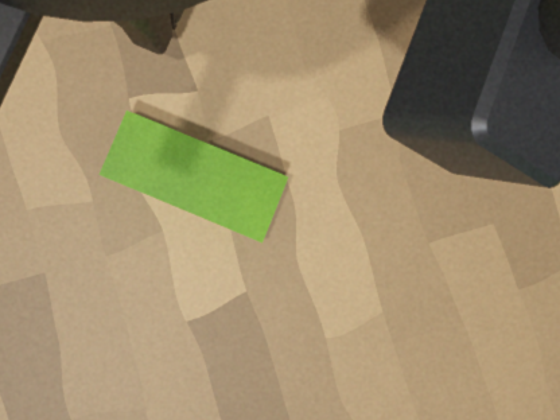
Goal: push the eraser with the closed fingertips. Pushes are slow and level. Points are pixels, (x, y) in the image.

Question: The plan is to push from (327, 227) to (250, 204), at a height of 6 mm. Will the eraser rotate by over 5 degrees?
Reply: No.
